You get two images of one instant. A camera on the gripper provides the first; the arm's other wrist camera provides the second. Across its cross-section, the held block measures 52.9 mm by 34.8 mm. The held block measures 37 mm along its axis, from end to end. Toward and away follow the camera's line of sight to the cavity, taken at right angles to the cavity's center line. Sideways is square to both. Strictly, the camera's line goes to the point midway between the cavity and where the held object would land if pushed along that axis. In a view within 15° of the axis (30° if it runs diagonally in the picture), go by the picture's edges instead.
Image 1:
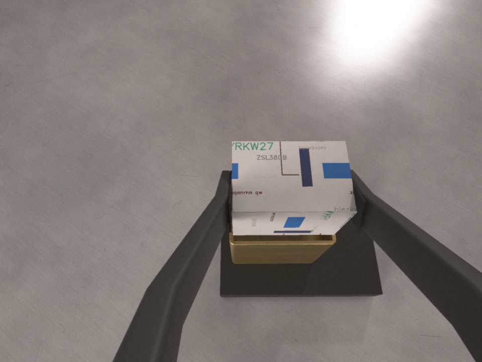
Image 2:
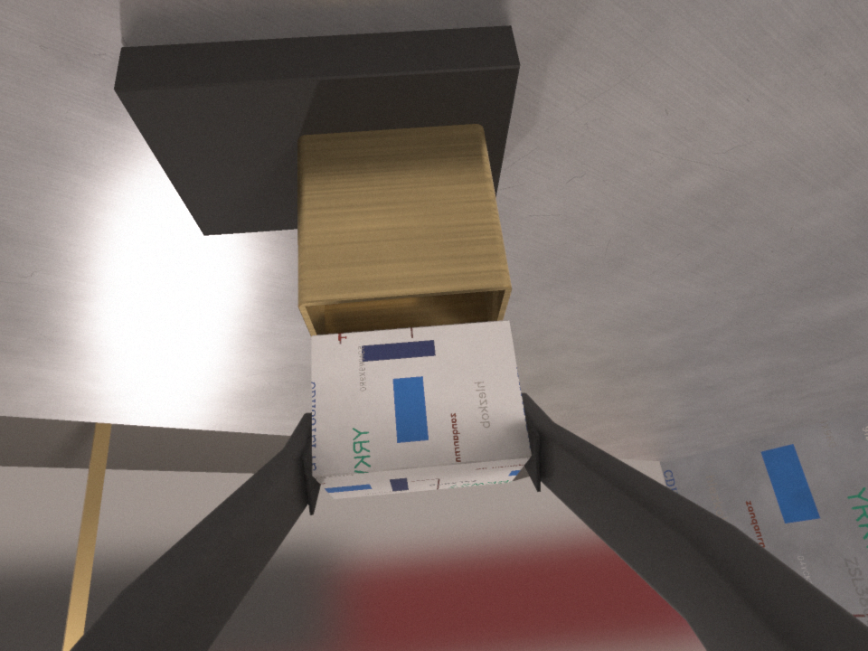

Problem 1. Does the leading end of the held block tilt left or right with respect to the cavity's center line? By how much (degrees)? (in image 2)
0 degrees
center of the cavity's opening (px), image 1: (281,209)
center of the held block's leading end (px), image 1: (281,203)
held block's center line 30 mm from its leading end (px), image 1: (289,181)
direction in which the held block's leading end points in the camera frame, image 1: [-0.01, 0.41, 0.91]
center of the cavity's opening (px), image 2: (407,326)
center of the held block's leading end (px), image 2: (412,351)
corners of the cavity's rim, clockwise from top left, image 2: (304,306), (505,289), (491,342), (325,356)
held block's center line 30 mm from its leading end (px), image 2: (421,453)
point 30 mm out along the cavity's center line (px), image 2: (416,423)
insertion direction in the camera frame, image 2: [-0.10, -0.90, 0.42]
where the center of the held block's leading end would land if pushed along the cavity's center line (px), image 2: (409,326)
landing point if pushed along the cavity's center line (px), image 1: (279,209)
